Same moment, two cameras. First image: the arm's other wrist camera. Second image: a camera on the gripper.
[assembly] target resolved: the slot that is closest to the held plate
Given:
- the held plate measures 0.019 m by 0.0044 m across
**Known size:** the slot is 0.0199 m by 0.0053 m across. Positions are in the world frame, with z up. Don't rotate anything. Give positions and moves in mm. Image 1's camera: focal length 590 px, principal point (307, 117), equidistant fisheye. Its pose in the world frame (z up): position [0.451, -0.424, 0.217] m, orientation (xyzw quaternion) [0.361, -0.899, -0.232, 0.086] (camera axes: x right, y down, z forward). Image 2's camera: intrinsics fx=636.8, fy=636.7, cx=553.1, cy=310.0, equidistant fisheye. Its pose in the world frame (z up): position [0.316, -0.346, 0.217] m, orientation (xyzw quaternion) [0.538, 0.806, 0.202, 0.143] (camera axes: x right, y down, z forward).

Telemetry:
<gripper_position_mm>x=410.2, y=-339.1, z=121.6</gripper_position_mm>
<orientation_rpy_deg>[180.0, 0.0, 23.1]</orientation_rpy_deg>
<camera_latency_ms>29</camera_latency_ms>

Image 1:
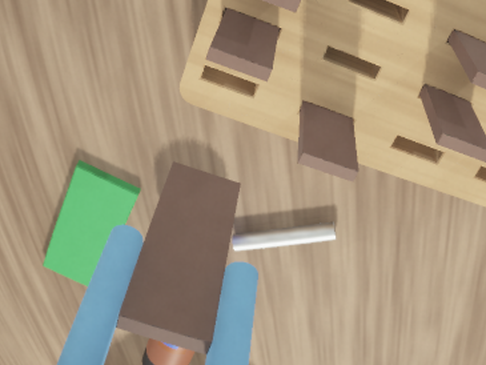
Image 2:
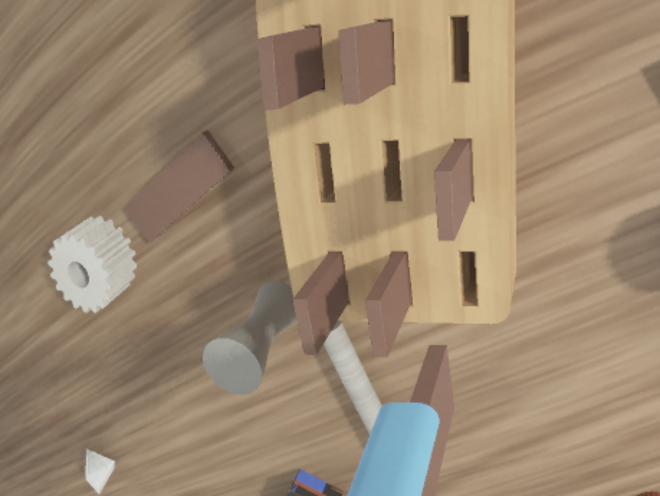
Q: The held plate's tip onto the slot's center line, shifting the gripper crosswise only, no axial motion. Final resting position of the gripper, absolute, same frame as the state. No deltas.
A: x=411.9, y=-339.6, z=121.6

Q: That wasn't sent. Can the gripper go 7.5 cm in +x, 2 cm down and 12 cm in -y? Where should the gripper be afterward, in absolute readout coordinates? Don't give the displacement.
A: x=485.2, y=-459.1, z=101.6
